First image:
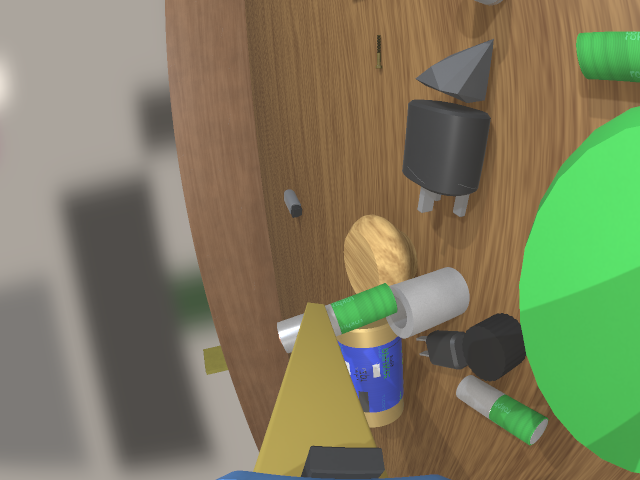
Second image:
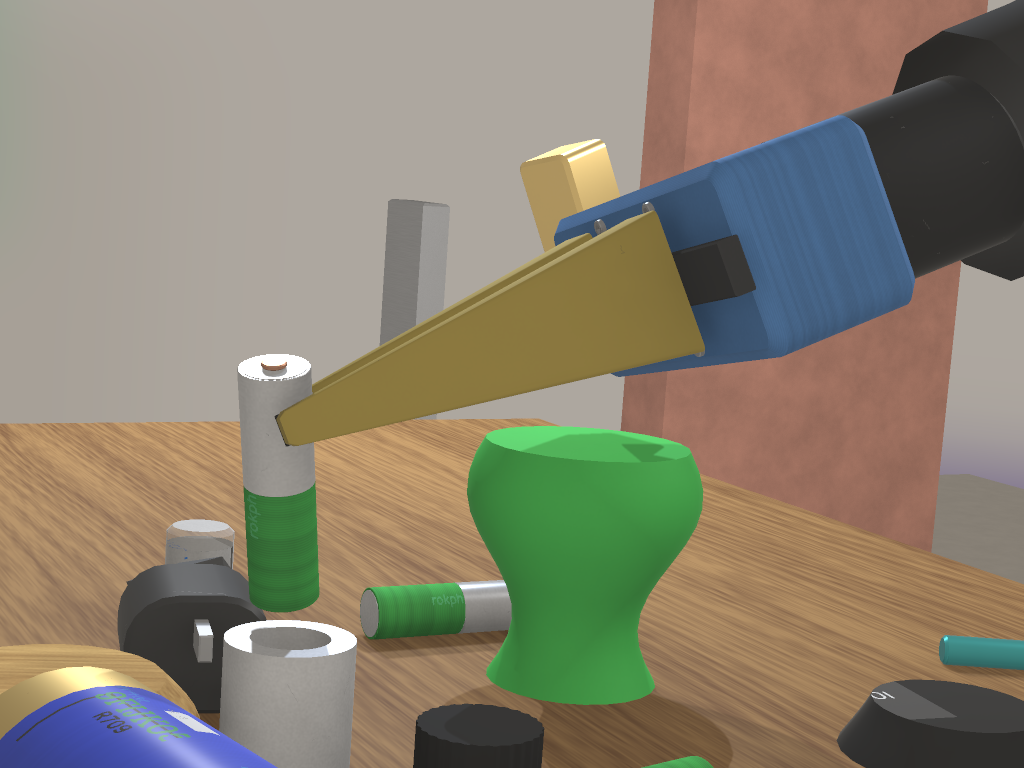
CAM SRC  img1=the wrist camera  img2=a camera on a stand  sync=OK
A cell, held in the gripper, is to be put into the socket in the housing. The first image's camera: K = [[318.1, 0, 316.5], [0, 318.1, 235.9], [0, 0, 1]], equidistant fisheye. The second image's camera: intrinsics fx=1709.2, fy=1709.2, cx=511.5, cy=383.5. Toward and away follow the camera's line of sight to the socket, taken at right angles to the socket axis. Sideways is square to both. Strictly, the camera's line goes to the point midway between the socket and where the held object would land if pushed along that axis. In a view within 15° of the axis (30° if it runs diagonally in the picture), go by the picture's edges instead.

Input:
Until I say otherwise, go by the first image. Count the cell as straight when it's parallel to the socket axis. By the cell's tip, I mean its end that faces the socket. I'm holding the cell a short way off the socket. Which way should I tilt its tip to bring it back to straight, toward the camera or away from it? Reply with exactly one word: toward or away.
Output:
away
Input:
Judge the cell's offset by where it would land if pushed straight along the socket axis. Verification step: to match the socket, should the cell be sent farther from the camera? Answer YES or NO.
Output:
YES
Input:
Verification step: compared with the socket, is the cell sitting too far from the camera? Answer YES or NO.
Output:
NO
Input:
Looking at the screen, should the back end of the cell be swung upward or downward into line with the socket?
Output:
upward
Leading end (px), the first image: [390, 297]
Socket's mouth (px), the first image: [397, 312]
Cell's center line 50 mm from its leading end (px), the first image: [307, 329]
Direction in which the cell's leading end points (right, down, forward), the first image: [0.94, -0.33, 0.08]
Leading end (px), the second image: [284, 596]
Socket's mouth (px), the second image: [290, 638]
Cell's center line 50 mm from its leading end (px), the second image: [276, 421]
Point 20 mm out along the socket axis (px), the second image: [294, 561]
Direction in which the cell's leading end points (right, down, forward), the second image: [-0.01, 0.92, 0.38]
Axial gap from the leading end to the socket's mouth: 7.1 mm
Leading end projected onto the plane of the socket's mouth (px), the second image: [283, 622]
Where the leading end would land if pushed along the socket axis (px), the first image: [401, 294]
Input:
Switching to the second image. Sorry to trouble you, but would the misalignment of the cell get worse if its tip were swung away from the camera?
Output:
Yes
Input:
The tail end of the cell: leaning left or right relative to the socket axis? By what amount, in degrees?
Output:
Left, 5 degrees
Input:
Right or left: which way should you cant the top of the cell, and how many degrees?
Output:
Right, 5 degrees
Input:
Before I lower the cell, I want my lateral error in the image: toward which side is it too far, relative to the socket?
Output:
The left.
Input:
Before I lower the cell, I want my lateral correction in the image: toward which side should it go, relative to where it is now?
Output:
The right.
